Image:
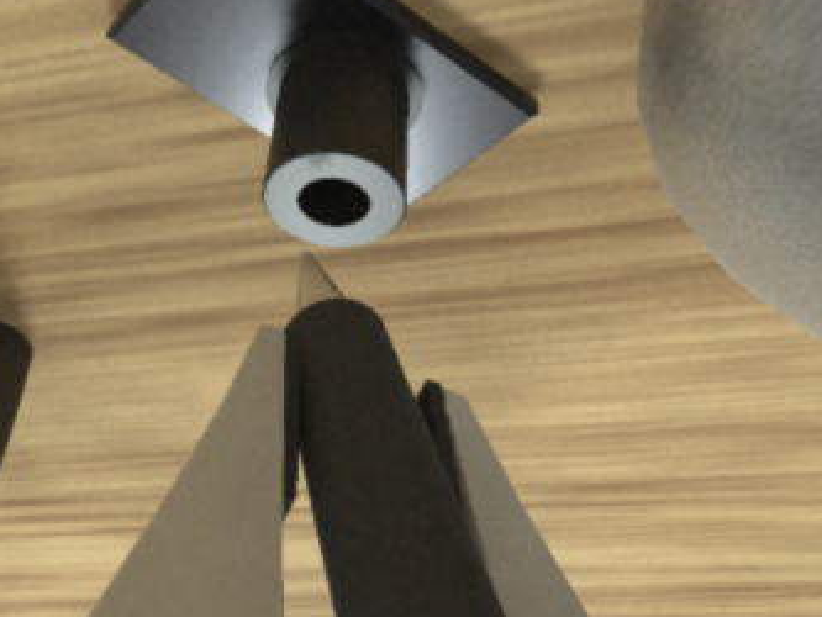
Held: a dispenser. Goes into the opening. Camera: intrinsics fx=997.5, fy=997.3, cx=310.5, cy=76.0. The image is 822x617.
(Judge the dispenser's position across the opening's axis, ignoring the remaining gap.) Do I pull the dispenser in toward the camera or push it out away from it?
Pull it in toward the camera, 1.7 mm.
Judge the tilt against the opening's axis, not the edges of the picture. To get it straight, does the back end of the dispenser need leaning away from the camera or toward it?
Away from the camera
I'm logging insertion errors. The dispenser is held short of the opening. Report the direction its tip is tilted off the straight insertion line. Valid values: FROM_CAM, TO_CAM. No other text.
FROM_CAM
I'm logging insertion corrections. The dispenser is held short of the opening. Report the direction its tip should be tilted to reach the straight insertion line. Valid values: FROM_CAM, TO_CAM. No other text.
TO_CAM
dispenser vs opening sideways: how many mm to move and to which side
2.9 mm, right
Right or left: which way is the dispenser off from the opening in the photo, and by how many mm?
Left, 2.9 mm
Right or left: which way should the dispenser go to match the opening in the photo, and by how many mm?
Right, 2.9 mm
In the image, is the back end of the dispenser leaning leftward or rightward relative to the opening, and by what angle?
Rightward, 12.1°
